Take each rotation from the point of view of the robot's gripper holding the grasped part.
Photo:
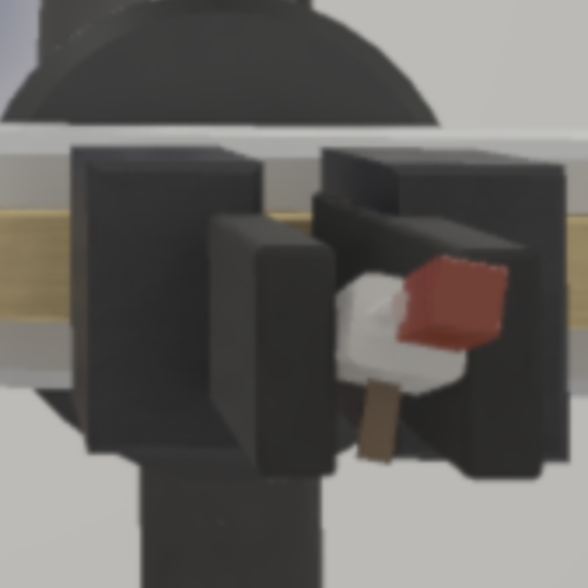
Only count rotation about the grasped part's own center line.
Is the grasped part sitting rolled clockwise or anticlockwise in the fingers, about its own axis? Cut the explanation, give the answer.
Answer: anticlockwise

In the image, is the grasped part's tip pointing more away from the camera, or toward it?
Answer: toward

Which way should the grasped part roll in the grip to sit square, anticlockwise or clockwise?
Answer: clockwise
